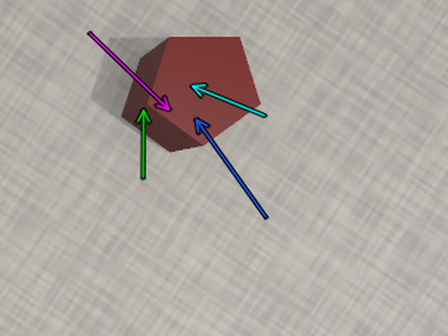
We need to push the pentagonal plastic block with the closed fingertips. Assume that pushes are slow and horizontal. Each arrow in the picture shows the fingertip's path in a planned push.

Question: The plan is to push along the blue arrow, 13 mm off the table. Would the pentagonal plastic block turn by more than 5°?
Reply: No
